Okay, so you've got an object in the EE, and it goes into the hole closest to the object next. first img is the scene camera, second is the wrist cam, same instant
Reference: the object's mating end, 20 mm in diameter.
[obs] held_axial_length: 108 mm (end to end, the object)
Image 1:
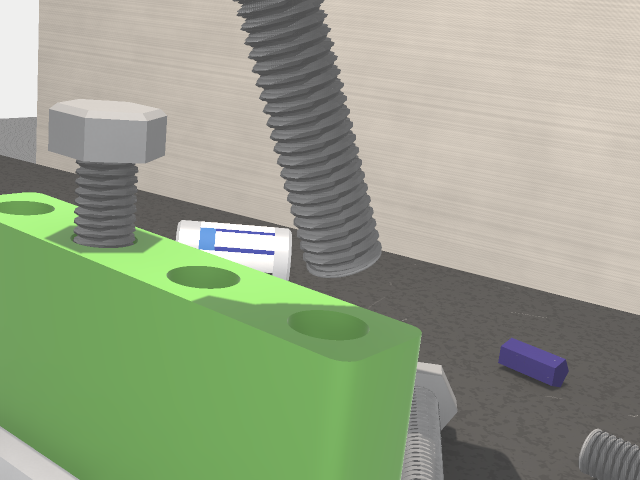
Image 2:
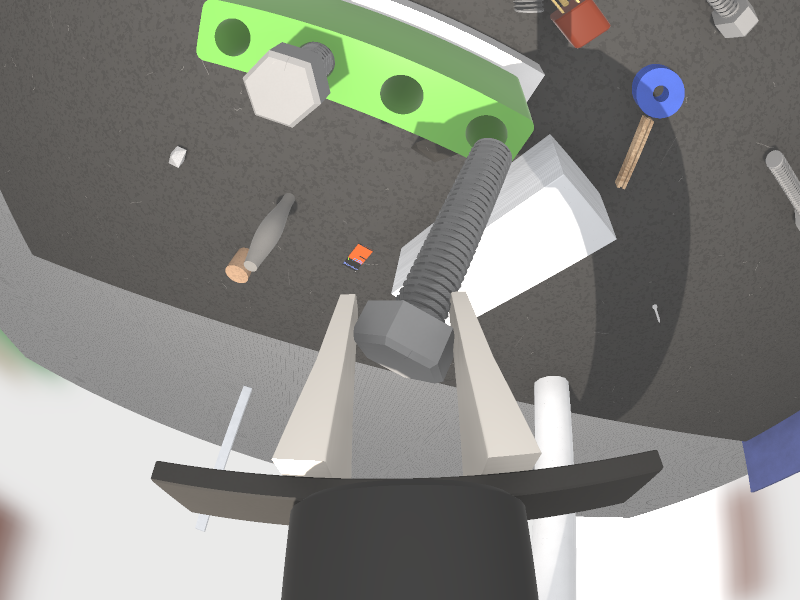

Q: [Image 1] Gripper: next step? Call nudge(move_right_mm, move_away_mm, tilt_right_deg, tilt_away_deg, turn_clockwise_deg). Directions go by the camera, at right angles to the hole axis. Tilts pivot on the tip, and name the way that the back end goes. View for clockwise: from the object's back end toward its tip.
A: nudge(-2.3, 1.8, 19, 10, 0)
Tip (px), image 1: [344, 260]
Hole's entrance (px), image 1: [328, 324]
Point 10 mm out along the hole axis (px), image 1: [332, 287]
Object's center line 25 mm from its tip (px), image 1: [321, 168]
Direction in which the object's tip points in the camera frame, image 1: [0.24, 0.89, 0.39]
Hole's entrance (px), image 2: [486, 134]
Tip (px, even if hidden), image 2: [492, 153]
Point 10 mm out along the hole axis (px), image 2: [487, 142]
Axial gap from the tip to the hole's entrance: 18.0 mm
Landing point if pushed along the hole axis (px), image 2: [491, 136]
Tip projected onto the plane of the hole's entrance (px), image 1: [336, 327]
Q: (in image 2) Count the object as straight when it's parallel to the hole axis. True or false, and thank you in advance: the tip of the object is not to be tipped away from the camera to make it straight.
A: False
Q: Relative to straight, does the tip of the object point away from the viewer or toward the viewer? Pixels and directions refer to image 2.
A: toward
